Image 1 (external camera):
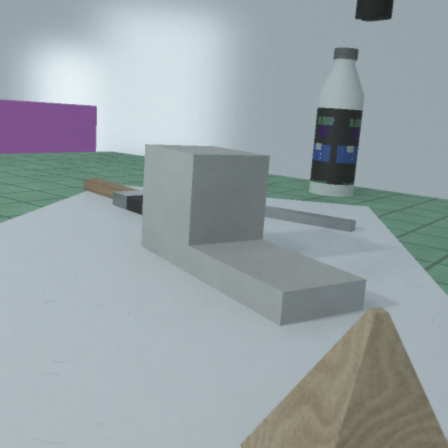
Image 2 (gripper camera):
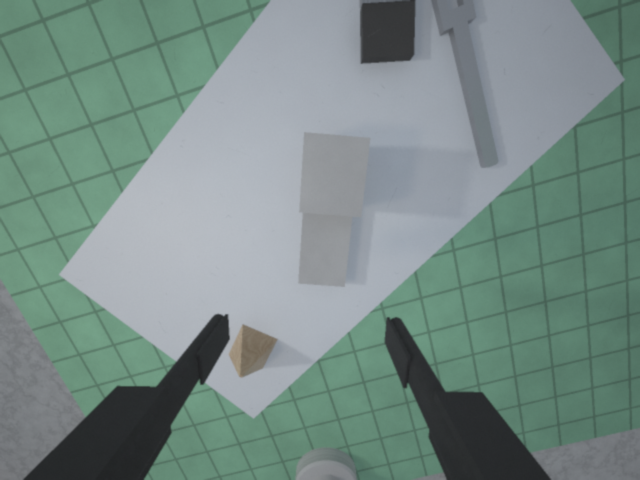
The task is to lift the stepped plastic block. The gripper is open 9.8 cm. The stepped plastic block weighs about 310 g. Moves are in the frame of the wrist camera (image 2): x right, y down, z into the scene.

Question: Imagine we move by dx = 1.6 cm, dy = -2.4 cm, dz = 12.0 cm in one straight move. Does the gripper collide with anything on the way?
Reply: No
